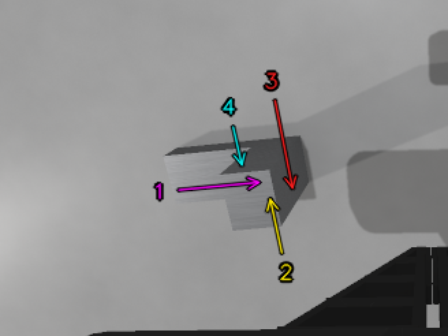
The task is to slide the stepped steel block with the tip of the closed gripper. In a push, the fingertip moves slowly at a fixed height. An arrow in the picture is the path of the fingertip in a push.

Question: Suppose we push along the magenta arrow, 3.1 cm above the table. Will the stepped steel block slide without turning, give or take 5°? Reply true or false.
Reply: true

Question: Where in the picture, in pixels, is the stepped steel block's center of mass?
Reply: (250, 176)

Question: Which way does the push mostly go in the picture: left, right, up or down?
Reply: right
